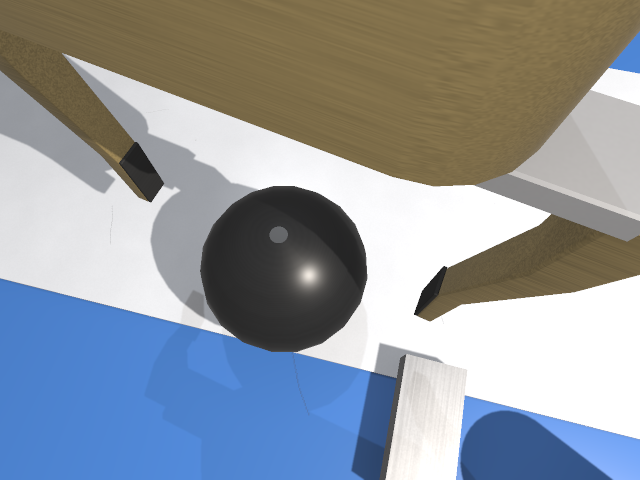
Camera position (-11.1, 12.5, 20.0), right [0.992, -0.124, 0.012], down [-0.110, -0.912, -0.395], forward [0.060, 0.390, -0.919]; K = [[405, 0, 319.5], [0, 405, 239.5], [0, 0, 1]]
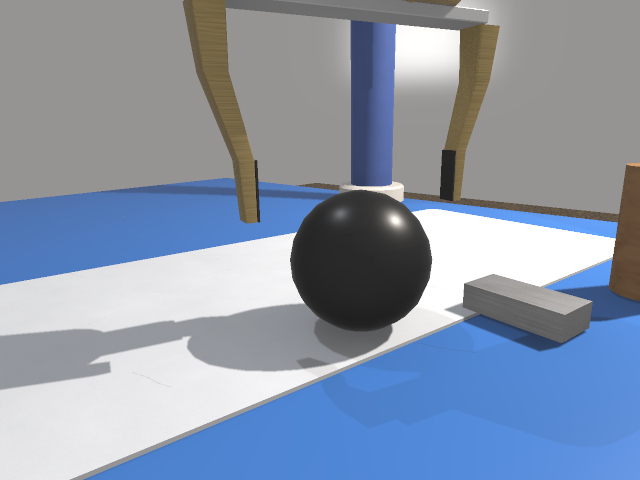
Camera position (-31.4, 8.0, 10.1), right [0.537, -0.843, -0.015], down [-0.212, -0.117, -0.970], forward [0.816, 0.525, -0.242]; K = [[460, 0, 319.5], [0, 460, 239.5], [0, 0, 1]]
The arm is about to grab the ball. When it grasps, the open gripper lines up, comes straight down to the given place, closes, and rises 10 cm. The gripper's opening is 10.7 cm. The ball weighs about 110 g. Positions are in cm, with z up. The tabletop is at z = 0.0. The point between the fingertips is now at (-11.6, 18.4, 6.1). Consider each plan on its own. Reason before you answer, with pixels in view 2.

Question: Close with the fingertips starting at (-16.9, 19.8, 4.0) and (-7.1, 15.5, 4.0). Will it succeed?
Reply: Open fingertips: (273, 273) and (445, 237)
Their height above the table: 4.0 cm
Way in: clear.
The fingers overlap it by 2.9 cm from their tips.
Width at the pads: 6.7 cm
Once gripped, the pads press on it about 10° from head-on.
Weight: about 110 g
Center of mass: (360, 260), 0.8 cm horizontally from the middle of where it's gripped
The pads can hold that.
Answer: Yes

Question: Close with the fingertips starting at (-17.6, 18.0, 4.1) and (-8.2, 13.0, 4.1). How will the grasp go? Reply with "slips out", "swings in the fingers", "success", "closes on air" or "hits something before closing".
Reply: Open fingertips: (296, 285) and (486, 246)
Their height above the table: 4.1 cm
Way in: clear.
The fingers overlap it by 1.7 cm from their tips.
They meet a corner or a slope.
That's too steep for friction to hold.
Answer: slips out

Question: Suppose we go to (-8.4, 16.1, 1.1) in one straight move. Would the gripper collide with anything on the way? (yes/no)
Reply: Path of the gripper's tip: (360, 209) to (424, 293)
Height above the table: 6.1 cm to 1.1 cm
After 3.1 cm, a finger hits the ball at (295, 265).
Answer: yes

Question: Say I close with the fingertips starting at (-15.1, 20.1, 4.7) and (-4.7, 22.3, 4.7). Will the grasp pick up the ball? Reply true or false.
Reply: Open fingertips: (292, 248) and (356, 208)
Their height above the table: 4.7 cm
Way in: clear.
The fingers overlap it by 1.7 cm from their tips.
They only catch its edge, so the first finger pushes it aside.
Answer: false

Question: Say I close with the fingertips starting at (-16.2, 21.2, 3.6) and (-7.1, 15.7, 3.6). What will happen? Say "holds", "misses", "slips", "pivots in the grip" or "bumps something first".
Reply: Open fingertips: (257, 273) and (441, 243)
Their height above the table: 3.6 cm
Way in: clear.
The fingers overlap it by 3.4 cm from their tips.
Width at the pads: 6.9 cm
Once gripped, the pads press on it about 10° from head-on.
Weight: about 110 g
Center of mass: (360, 260), 0.2 cm horizontally from the middle of where it's gripped
The pads can hold that.
Answer: holds
